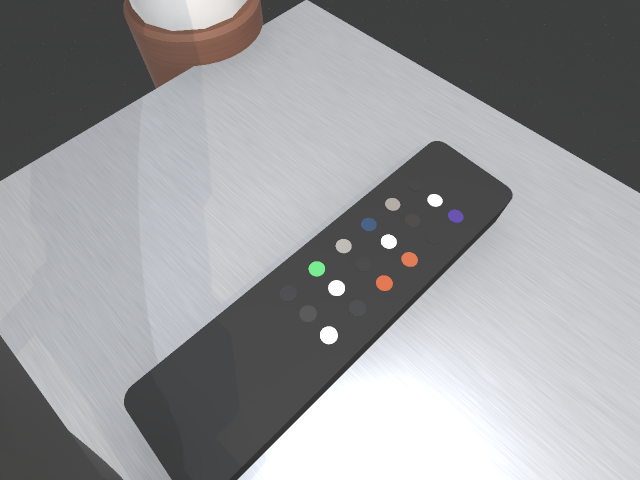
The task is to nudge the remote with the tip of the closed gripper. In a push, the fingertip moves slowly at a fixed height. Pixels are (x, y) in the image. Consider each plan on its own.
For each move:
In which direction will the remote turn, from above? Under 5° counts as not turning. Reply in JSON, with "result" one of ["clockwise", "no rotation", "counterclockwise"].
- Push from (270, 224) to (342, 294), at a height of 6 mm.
{"result": "no rotation"}
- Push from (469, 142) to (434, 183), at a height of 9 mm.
{"result": "no rotation"}
